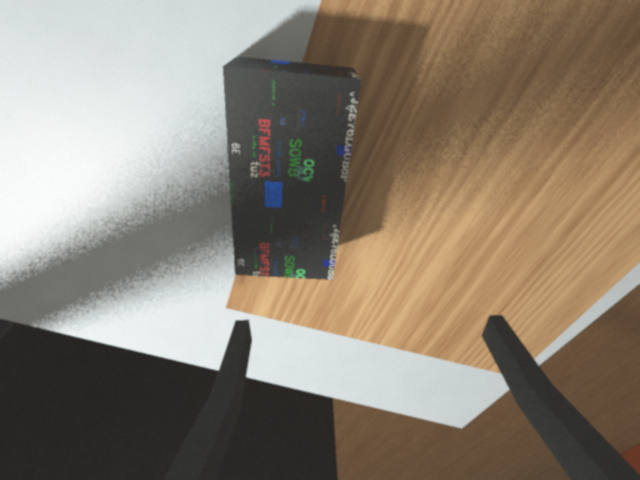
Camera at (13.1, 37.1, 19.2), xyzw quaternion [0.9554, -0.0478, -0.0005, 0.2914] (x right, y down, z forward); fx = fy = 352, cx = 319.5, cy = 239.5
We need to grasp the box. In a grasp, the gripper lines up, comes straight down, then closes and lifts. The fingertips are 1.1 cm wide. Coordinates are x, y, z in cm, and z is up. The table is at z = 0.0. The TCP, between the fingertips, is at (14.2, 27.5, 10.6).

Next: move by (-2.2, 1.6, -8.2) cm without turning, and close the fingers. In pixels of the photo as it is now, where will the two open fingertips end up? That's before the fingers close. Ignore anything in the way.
(224, 190) and (383, 188)

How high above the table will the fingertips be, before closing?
2.4 cm

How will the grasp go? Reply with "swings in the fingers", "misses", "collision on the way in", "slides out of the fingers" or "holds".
holds

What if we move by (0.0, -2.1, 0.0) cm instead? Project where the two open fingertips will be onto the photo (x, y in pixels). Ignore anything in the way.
(261, 367) and (476, 362)

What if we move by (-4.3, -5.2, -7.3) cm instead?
(214, 302) and (351, 300)

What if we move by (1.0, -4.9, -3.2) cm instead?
(299, 345) and (463, 341)

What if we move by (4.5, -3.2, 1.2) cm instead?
(384, 404) and (605, 399)

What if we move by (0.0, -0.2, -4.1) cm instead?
(264, 262) and (446, 260)

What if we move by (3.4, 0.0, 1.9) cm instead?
(352, 369) and (621, 363)

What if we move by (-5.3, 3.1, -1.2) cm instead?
(79, 251) and (328, 247)

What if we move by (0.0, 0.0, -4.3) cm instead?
(263, 257) and (446, 254)
